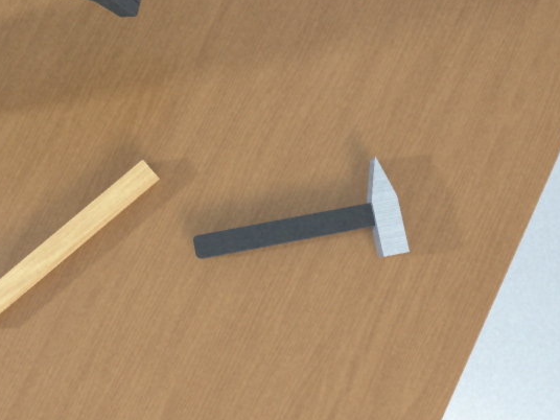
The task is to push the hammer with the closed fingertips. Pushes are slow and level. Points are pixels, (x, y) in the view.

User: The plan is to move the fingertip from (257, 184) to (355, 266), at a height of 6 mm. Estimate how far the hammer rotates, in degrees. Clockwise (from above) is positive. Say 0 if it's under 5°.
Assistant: -63
